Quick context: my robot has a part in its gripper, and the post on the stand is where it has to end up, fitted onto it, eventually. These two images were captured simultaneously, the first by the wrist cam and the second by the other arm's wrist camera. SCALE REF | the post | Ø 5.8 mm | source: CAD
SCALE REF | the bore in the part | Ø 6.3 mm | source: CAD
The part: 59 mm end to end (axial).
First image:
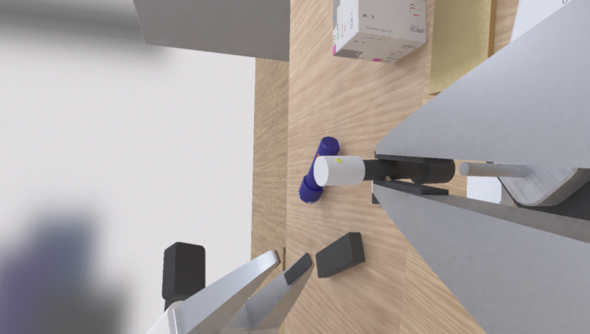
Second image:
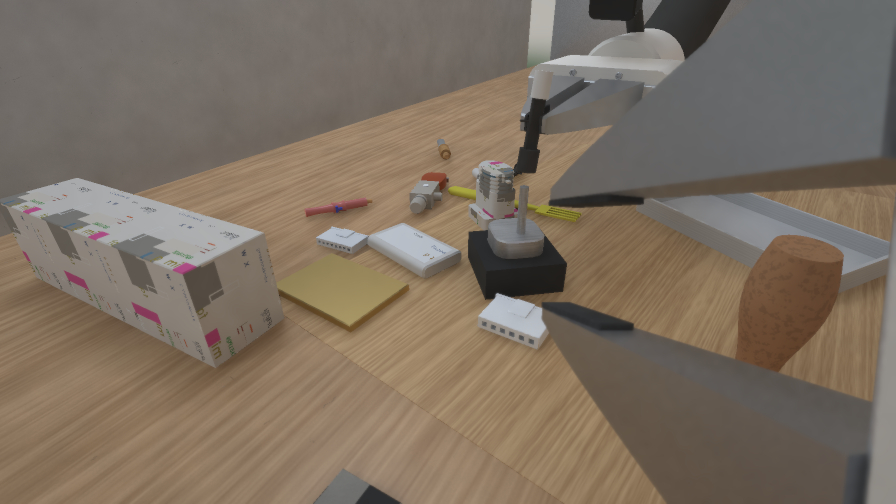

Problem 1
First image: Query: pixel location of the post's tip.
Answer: (463, 168)
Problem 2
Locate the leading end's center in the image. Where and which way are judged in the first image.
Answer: (443, 168)
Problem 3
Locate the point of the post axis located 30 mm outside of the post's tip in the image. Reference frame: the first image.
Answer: (402, 166)
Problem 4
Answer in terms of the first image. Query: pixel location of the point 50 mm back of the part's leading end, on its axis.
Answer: (341, 170)
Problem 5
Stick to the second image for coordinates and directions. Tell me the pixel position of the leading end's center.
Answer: (525, 171)
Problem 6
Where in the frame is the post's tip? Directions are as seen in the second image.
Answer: (524, 186)
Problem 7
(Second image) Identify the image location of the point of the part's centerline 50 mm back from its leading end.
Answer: (541, 86)
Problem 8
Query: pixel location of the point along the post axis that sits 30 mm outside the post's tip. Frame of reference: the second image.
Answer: (528, 140)
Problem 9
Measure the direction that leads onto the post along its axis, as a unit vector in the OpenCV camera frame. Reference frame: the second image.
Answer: [0.01, 0.87, 0.49]
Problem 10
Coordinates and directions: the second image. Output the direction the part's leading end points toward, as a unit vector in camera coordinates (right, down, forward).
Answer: [-0.11, 0.91, 0.40]
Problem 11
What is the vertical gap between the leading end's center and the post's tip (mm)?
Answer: 10.4 mm
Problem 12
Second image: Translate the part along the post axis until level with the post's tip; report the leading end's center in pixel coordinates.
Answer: (524, 186)
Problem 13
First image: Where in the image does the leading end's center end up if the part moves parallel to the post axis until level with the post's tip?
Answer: (464, 168)
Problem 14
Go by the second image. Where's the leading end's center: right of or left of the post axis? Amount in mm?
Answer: Right, 0.1 mm
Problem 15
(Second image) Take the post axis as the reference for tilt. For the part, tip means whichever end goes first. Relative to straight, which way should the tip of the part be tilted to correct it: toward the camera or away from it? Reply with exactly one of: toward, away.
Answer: away
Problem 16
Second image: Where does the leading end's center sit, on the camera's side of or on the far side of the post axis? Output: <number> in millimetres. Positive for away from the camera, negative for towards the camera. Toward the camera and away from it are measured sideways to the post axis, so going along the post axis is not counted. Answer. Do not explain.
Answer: 0.2
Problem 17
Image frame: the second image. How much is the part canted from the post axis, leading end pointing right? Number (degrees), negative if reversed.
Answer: -6
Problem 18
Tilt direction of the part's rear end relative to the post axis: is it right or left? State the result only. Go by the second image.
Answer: Right
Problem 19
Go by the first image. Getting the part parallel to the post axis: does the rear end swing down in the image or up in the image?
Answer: Up
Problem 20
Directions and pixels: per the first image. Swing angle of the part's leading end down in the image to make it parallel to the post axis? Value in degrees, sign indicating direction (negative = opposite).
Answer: 3
